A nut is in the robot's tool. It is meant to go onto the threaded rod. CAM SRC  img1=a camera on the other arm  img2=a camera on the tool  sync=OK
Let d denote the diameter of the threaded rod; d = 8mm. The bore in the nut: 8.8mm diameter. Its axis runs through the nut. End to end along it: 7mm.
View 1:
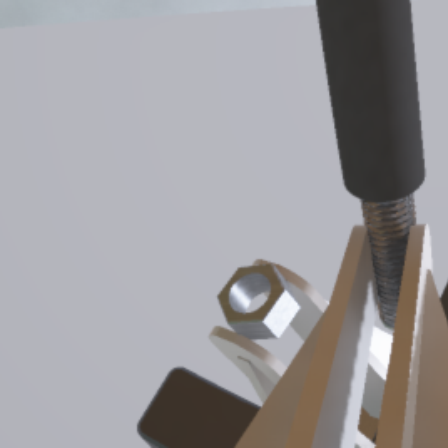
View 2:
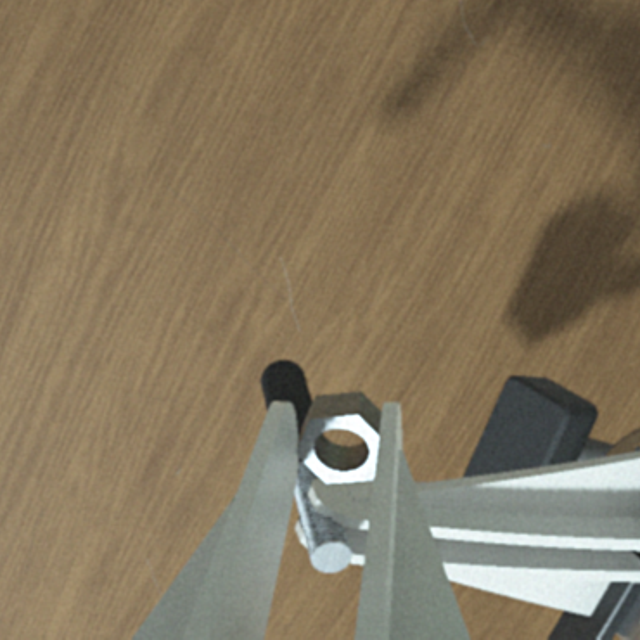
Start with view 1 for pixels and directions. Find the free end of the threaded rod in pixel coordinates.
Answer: (402, 315)
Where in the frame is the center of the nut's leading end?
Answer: (249, 292)
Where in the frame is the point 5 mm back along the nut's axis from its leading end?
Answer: (261, 305)
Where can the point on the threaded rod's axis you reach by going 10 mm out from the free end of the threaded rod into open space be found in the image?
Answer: (407, 352)
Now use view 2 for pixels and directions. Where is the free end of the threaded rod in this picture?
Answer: (332, 558)
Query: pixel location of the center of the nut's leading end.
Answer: (346, 424)
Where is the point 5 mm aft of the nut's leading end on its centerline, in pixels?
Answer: (342, 443)
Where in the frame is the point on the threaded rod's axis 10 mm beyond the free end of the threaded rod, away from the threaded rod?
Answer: (342, 592)
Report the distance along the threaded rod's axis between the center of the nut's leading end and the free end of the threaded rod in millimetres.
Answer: 4 mm
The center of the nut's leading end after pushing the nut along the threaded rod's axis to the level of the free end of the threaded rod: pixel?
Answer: (341, 413)
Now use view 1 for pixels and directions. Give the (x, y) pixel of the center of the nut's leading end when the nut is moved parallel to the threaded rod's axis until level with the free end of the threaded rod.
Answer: (245, 278)
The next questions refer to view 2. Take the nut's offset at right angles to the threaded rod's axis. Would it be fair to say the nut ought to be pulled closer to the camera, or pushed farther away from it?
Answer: pushed
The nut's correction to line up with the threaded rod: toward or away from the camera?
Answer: Away
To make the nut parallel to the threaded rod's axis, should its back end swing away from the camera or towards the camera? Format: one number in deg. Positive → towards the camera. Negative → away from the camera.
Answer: 3
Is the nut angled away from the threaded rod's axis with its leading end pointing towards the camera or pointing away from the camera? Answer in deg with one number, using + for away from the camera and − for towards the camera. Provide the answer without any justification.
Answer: -3
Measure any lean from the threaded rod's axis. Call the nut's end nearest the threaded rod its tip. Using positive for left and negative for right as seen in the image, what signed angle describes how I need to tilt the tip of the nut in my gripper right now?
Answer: 18°
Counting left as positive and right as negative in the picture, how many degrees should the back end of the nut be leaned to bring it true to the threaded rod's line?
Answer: -18°
